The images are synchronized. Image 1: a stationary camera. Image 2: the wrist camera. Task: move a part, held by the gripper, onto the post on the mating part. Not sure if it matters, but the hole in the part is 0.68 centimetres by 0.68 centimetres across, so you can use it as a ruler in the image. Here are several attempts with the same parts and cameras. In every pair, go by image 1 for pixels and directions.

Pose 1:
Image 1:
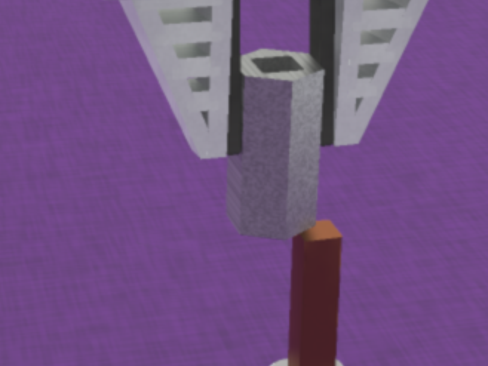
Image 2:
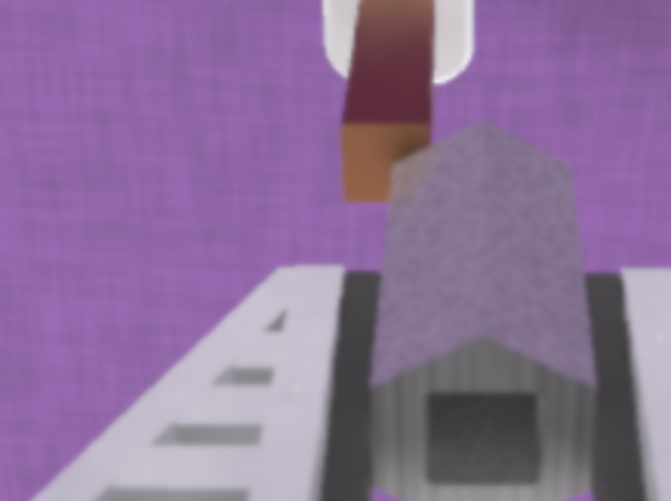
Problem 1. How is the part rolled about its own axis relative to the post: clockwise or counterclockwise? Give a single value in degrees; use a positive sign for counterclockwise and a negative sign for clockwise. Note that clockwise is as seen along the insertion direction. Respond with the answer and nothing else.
0
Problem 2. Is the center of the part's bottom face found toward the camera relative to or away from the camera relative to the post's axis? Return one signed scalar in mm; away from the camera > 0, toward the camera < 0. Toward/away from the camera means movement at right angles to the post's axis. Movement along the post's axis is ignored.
1
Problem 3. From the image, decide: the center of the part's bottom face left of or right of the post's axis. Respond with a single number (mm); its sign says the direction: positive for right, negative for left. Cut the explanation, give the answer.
-7
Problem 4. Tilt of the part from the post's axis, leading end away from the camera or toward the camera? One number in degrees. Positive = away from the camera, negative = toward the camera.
0
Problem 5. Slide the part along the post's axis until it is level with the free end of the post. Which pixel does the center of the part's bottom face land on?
(270, 226)
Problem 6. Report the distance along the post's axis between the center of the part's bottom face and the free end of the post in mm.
1 mm

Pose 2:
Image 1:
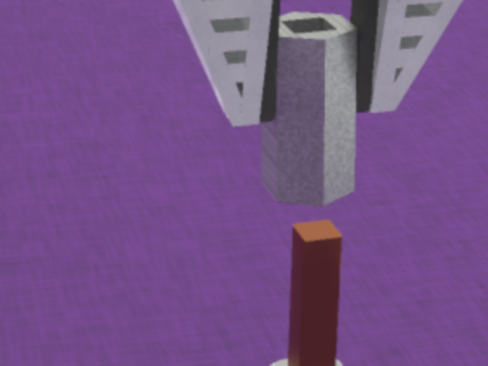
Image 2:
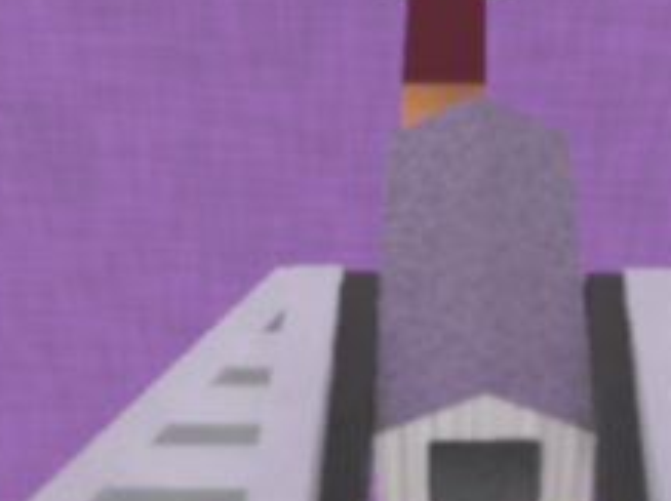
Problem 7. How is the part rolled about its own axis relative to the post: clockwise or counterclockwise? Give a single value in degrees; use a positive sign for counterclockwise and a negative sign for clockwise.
-1
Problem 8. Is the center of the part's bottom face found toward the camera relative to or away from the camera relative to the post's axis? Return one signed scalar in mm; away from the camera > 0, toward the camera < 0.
-2
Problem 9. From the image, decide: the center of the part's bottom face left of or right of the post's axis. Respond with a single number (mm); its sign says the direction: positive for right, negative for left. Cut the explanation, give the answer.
-2
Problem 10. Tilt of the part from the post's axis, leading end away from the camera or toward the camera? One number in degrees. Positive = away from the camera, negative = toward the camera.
-1
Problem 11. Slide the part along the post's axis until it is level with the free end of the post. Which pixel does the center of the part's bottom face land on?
(305, 236)
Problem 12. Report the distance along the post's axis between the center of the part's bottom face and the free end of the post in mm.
8 mm

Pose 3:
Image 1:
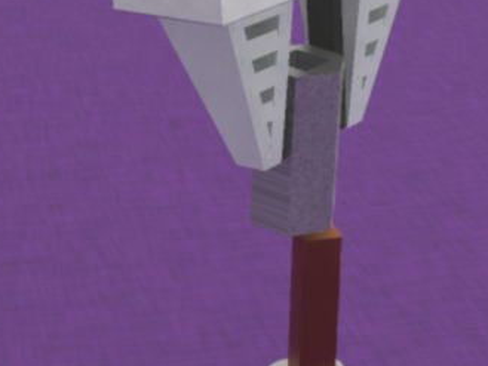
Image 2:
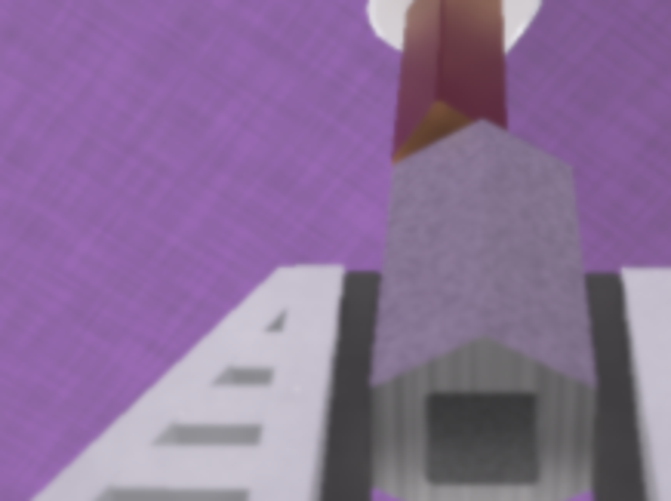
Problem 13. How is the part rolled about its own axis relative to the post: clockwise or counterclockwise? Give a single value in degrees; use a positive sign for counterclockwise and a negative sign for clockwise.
34
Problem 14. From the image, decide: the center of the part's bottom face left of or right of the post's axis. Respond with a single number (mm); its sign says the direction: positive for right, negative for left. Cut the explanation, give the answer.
-4
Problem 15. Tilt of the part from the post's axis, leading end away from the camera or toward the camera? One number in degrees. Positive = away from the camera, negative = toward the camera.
1
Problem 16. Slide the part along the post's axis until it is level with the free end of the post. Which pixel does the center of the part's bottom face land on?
(292, 229)
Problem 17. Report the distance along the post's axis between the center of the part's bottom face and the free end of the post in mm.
2 mm

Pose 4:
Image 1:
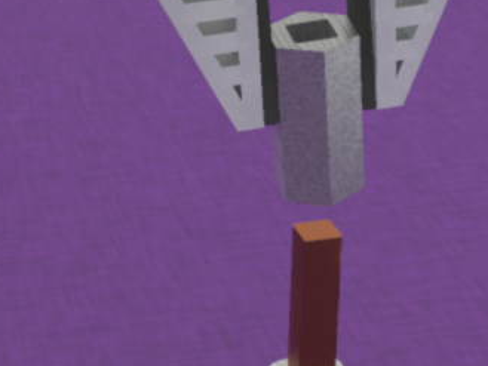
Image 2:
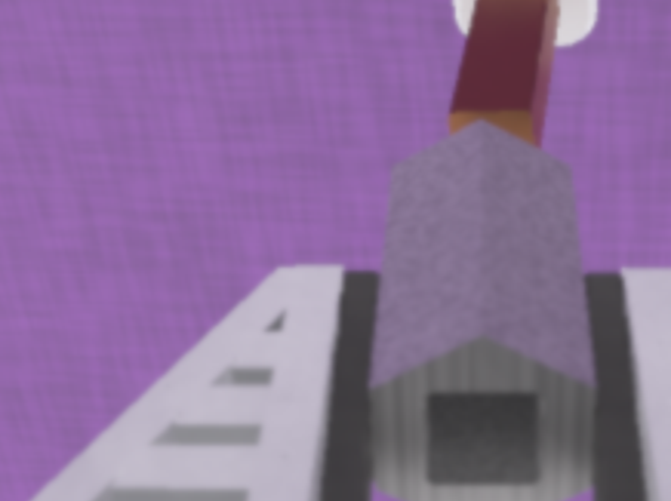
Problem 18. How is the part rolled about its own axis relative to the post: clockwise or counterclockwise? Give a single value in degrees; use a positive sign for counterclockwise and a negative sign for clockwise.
-5
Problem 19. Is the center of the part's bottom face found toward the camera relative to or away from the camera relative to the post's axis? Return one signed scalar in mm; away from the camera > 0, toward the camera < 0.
0
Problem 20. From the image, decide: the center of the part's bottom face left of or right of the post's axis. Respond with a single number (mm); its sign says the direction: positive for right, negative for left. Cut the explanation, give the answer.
0
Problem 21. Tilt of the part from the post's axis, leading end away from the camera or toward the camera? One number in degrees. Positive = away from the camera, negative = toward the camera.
7
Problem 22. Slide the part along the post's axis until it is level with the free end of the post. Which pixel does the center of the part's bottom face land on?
(317, 230)
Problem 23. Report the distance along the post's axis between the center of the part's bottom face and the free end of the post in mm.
8 mm

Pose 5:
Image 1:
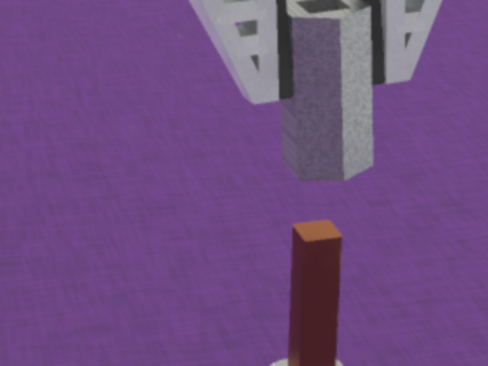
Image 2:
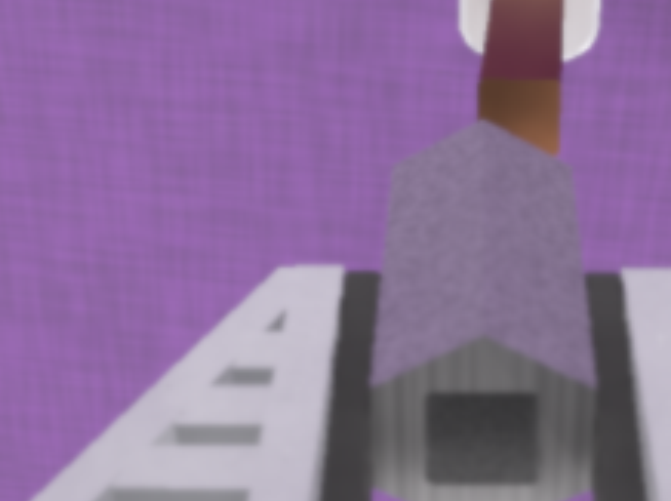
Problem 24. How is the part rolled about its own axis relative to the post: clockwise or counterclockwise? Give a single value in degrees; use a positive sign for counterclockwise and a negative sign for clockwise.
0
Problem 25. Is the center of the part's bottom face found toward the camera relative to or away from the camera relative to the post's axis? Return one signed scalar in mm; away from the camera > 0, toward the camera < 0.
3
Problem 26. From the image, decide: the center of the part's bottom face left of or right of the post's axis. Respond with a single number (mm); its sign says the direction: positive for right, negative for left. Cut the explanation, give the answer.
1
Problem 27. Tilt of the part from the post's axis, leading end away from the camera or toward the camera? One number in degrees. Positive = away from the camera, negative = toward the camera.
0
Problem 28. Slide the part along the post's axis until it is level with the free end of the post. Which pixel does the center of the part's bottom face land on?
(325, 221)
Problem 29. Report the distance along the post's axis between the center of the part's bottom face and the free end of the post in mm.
10 mm

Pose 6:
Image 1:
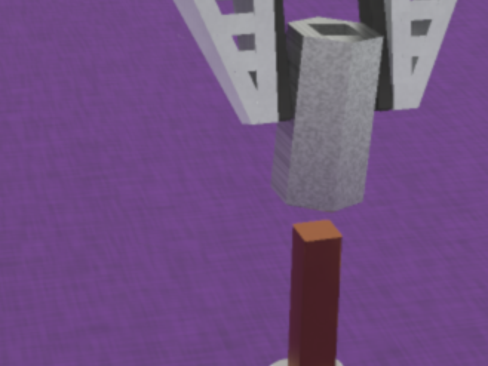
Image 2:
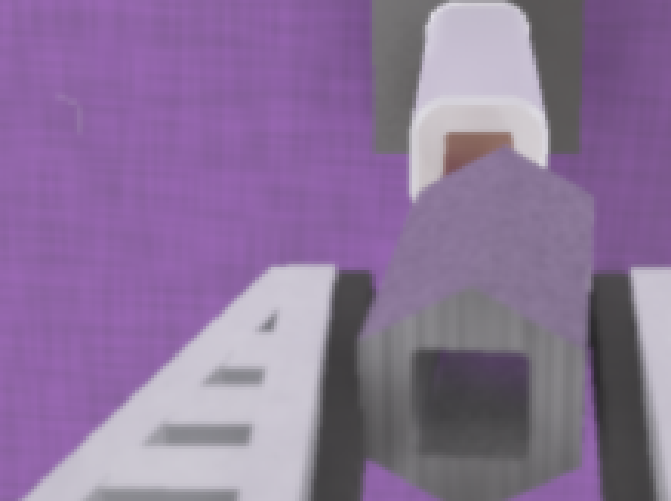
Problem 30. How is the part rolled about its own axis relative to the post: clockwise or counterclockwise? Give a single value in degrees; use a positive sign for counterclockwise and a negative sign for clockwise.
0
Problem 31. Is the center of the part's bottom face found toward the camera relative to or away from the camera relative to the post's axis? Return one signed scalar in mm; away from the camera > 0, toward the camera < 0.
-4
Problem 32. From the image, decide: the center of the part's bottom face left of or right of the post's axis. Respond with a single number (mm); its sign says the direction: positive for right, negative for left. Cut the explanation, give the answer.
0
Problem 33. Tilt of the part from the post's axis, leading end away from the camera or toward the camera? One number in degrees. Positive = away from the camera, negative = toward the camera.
-5
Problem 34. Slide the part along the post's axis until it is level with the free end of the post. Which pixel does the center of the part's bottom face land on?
(314, 241)
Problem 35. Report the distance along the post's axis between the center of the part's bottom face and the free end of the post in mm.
8 mm
